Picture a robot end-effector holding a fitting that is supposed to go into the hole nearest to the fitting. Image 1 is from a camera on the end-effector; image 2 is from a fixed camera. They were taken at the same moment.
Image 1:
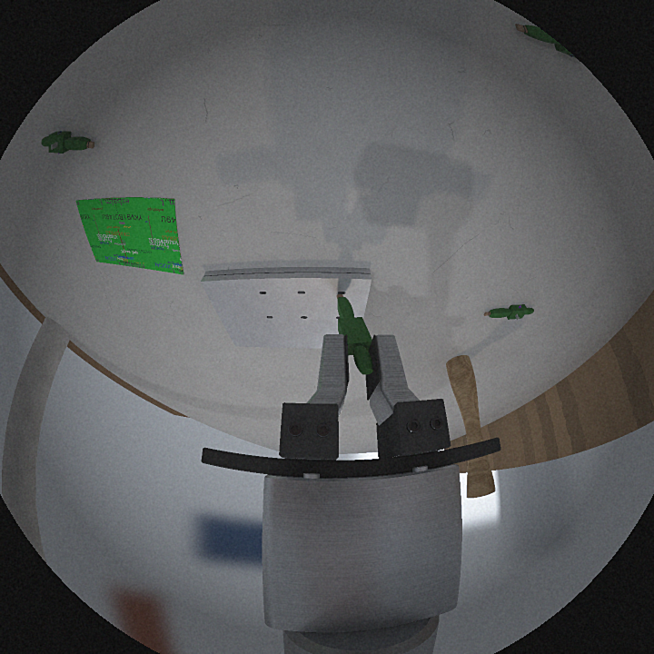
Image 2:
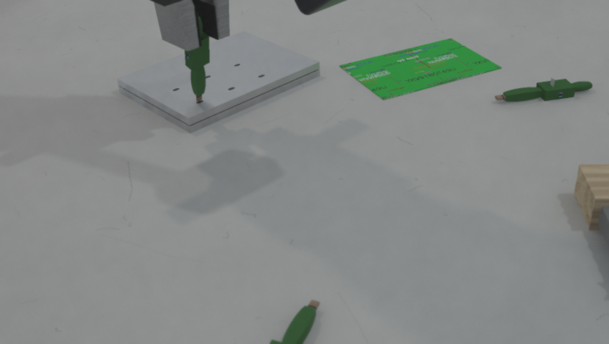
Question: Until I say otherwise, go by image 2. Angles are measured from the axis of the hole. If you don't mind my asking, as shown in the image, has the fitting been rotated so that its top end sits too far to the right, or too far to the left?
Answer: Its top end sits 3.1° too far to the right.

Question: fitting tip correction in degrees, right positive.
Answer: 3.1

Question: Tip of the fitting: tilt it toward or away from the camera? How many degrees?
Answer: Toward, 18.9°

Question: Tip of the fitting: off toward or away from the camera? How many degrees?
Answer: Away, 18.9°

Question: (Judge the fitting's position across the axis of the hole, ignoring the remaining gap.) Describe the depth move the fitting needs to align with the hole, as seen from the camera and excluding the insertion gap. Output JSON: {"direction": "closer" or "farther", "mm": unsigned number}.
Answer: {"direction": "closer", "mm": 2}

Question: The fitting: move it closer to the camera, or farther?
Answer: Closer

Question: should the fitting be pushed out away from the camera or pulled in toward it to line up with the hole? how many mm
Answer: pulled in toward the camera, 2 mm
